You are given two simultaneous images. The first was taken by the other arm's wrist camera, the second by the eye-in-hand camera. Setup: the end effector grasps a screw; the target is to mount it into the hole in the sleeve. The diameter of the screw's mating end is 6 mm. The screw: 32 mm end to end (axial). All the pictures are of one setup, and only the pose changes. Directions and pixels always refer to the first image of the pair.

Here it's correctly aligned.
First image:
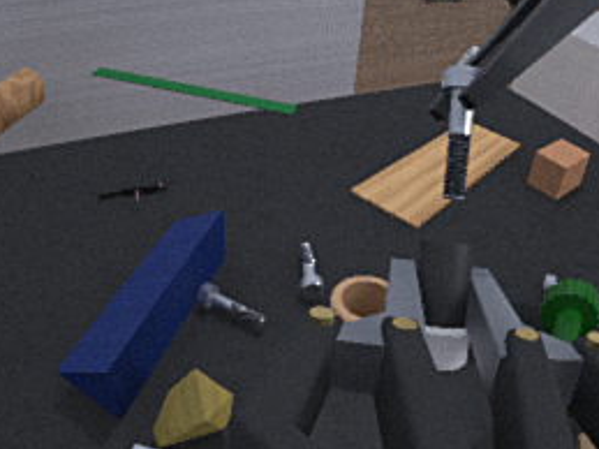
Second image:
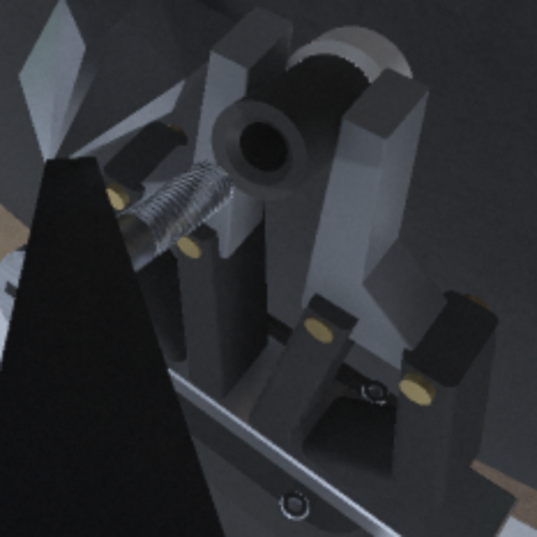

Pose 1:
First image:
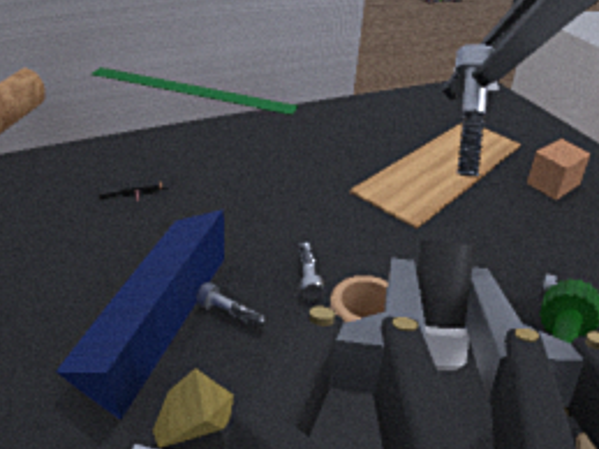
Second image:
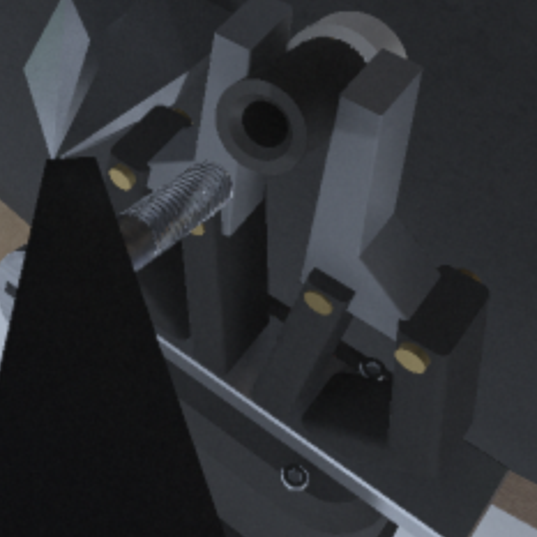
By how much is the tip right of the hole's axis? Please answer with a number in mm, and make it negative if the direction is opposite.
+2.9
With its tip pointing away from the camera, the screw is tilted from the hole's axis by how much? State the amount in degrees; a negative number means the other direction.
0
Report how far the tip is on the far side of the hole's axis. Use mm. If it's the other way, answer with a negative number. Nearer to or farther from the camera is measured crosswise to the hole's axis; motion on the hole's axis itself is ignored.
+1.4
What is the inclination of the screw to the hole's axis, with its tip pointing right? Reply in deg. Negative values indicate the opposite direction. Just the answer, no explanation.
0
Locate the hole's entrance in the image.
(447, 243)
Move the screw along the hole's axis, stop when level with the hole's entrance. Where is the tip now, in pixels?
(460, 244)
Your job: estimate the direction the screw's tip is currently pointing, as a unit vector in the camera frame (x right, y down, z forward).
[-0.13, 0.97, -0.18]
